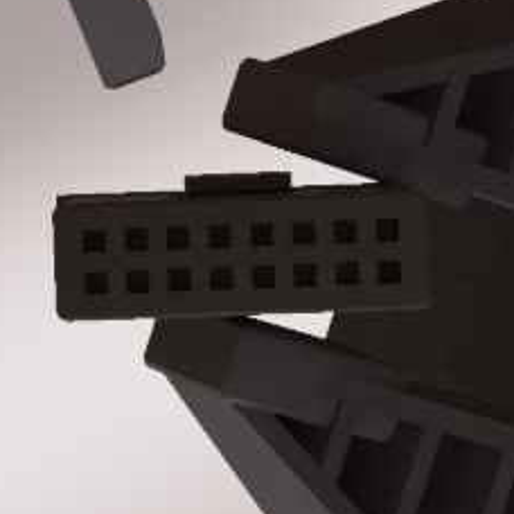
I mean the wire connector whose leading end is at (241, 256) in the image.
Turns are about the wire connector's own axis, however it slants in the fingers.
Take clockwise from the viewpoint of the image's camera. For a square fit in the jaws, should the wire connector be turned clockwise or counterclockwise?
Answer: Clockwise

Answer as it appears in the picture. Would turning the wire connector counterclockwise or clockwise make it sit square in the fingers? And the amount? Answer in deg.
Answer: Clockwise, 21°
